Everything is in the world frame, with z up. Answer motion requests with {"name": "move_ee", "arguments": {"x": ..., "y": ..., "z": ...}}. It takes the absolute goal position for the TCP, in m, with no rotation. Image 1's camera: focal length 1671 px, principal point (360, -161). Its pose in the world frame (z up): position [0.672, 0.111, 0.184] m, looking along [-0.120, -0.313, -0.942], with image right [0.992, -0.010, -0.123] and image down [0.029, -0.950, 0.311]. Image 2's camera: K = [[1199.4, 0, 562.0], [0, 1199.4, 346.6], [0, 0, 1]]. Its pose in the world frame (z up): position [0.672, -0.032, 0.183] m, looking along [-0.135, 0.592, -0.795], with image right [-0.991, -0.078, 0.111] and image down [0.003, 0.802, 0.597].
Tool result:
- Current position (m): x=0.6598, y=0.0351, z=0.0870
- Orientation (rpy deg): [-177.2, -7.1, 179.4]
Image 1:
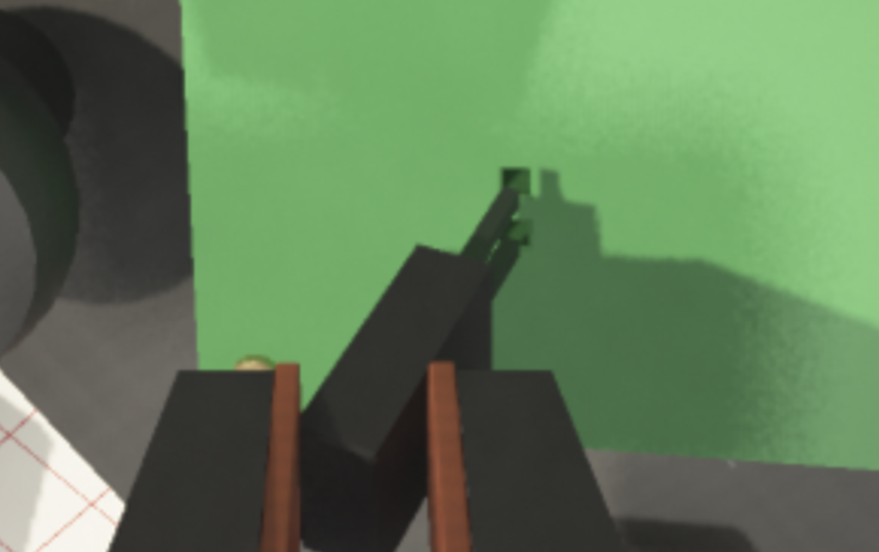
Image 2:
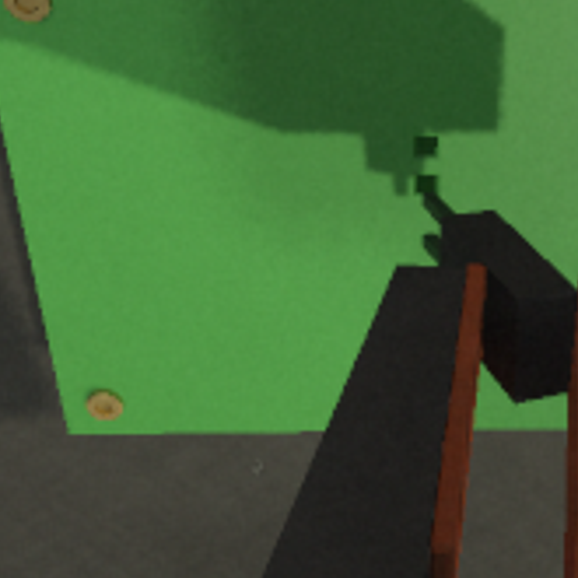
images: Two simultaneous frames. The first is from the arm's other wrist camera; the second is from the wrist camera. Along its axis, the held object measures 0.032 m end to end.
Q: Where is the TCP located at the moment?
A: x=0.6598, y=0.0351, z=0.0870
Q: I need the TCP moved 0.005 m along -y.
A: {"name": "move_ee", "arguments": {"x": 0.6598, "y": 0.0301, "z": 0.0870}}
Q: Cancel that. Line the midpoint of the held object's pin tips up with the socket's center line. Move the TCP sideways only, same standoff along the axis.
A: {"name": "move_ee", "arguments": {"x": 0.6599, "y": 0.0321, "z": 0.0870}}
